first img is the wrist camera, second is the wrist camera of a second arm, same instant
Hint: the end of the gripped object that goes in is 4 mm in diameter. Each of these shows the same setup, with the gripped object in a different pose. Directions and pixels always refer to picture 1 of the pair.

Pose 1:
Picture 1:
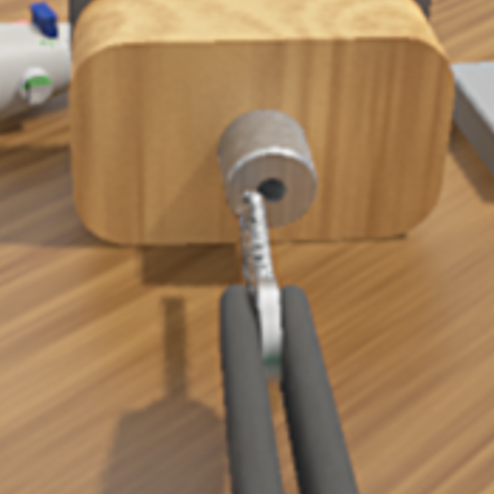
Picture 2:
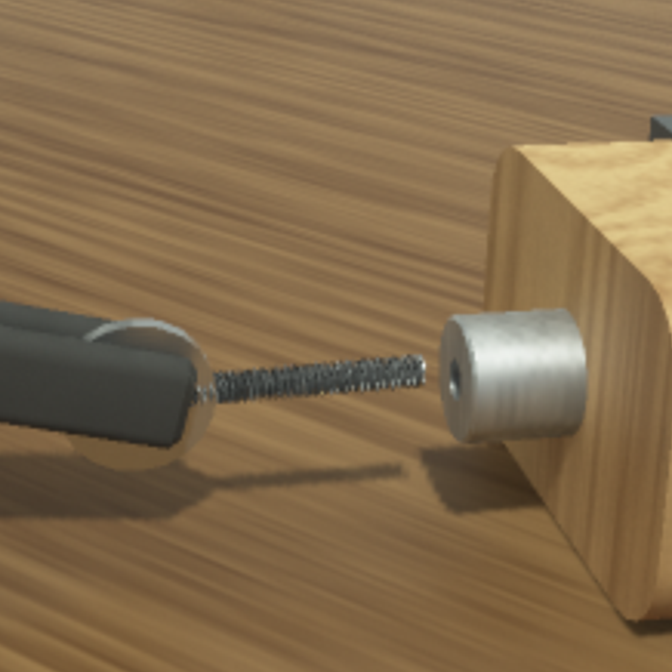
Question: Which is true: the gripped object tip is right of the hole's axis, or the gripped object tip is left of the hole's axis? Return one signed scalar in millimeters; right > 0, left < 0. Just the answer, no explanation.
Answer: -3.3
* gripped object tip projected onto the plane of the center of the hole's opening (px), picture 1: (249, 192)
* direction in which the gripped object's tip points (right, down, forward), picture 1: [0.00, -0.53, 0.85]
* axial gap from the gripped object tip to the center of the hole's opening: 2.9 mm

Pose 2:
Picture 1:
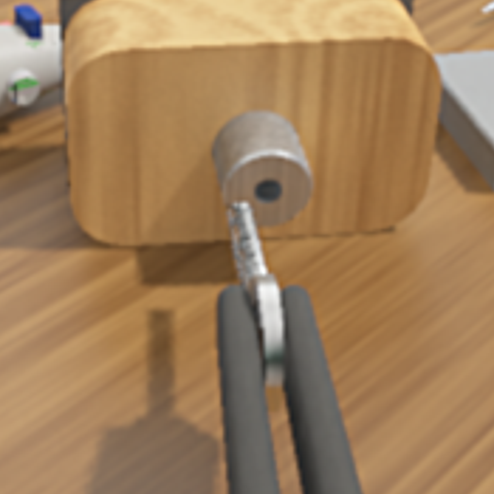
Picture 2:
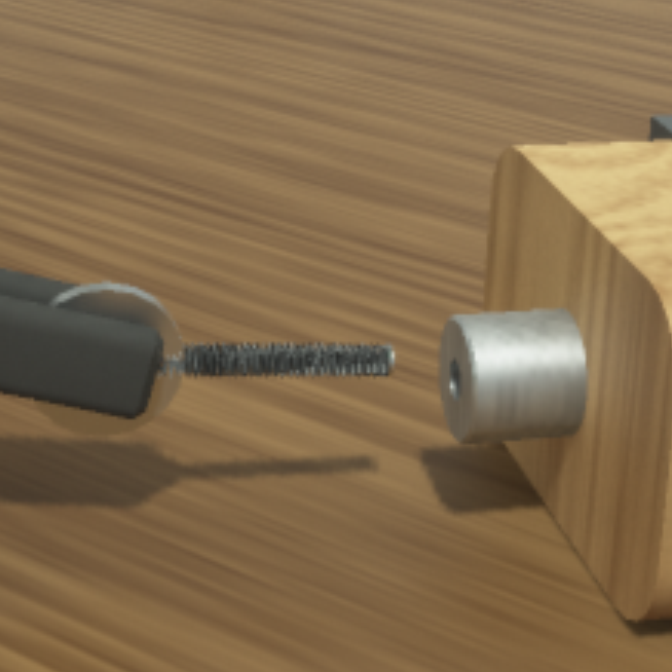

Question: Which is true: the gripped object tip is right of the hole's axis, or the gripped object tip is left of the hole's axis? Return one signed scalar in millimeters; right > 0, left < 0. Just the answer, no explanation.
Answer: -5.0
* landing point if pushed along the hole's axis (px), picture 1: (234, 191)
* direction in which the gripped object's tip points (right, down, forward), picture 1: [-0.05, -0.47, 0.88]
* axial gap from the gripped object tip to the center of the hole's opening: 6.1 mm

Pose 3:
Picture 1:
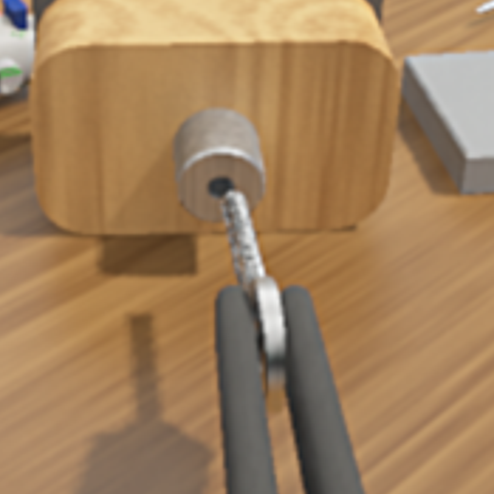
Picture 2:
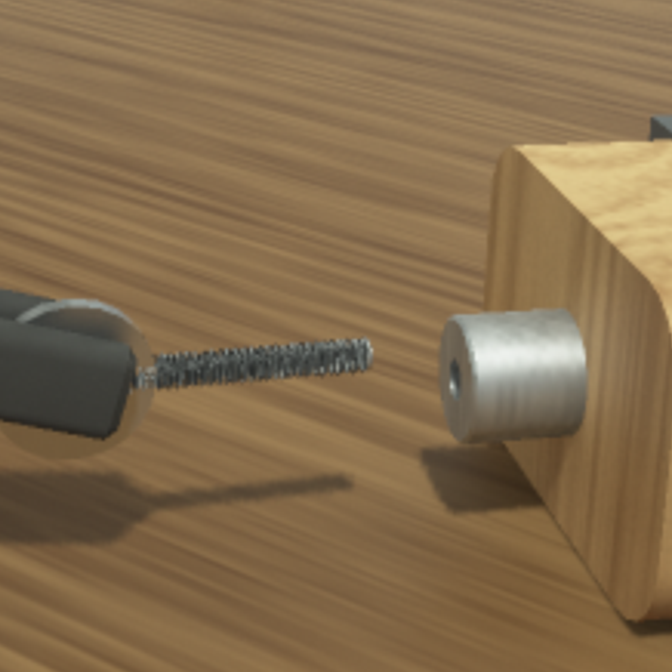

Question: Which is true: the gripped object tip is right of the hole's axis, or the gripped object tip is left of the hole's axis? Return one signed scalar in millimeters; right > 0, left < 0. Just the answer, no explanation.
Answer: 1.7
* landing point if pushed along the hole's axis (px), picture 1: (228, 165)
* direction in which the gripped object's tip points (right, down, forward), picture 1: [-0.08, -0.53, 0.84]
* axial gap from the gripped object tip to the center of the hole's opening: 10.3 mm

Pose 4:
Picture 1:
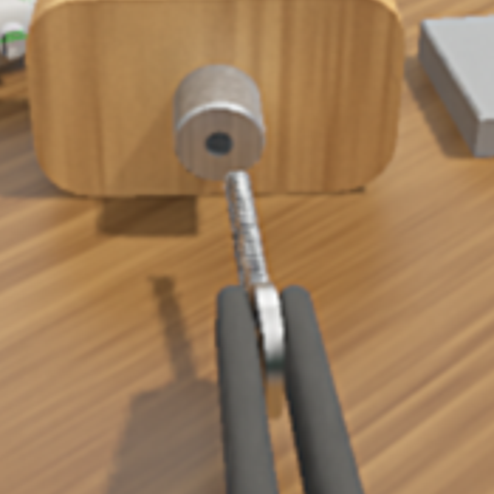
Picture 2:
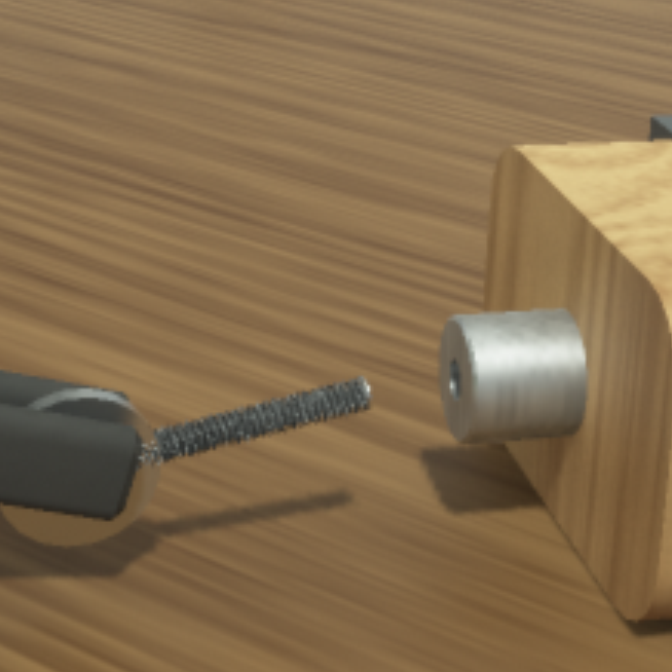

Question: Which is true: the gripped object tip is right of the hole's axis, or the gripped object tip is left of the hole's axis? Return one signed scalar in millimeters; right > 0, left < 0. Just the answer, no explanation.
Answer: 2.3
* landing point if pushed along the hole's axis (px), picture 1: (233, 142)
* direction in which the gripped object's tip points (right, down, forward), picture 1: [-0.07, -0.66, 0.75]
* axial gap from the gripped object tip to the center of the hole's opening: 10.6 mm

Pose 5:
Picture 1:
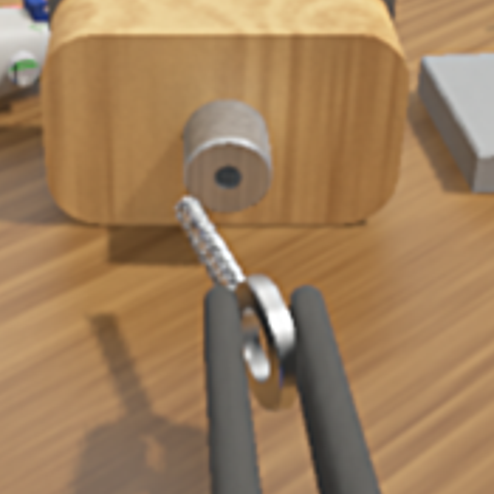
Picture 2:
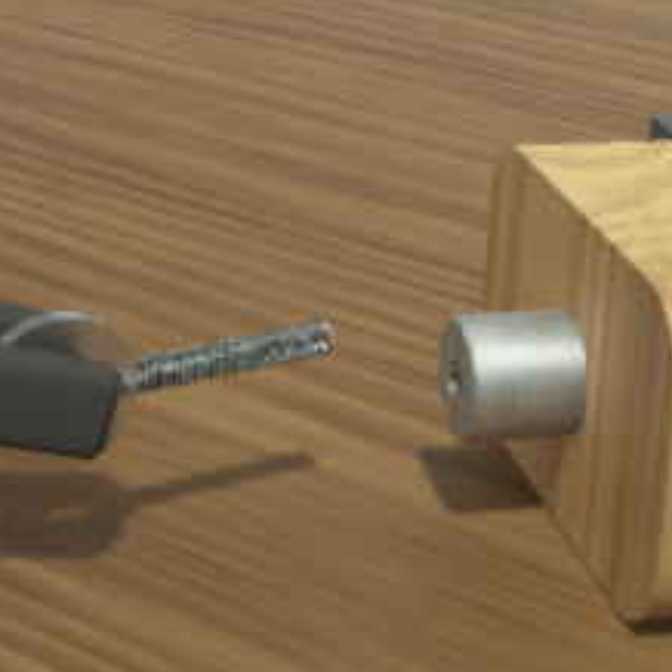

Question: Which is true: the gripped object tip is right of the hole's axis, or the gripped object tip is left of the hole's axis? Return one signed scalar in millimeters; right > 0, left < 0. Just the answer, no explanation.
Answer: -6.5
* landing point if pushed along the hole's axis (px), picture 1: (186, 161)
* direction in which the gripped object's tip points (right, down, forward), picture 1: [-0.30, -0.50, 0.81]
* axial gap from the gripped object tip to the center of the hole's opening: 13.3 mm
